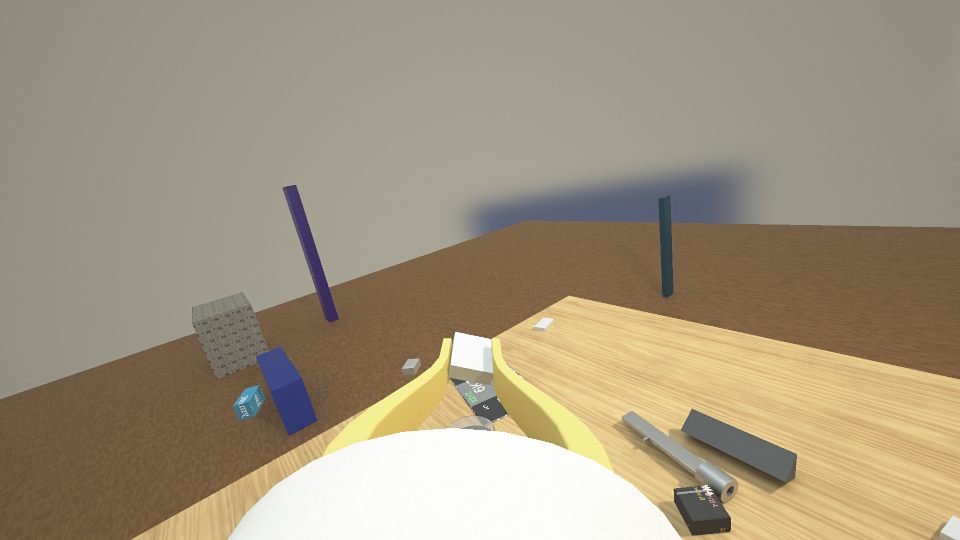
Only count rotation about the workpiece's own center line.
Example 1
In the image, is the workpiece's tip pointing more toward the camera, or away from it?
away

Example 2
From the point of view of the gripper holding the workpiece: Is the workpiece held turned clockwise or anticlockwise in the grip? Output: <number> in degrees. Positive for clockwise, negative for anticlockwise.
12.7

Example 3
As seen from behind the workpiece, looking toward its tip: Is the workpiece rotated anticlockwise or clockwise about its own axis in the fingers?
clockwise
